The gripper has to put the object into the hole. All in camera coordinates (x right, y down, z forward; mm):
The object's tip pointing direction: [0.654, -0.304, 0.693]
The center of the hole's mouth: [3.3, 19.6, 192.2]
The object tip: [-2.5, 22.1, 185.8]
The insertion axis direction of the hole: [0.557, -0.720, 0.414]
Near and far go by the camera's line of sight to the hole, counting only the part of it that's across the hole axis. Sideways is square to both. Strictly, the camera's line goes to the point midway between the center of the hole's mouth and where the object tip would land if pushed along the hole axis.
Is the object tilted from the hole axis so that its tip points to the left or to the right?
Right
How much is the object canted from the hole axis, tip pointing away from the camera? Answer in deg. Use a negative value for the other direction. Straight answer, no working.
+24
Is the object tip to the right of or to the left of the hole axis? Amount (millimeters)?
Left, 2.8 mm
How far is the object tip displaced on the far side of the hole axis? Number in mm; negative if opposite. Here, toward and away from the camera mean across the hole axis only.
-3.8
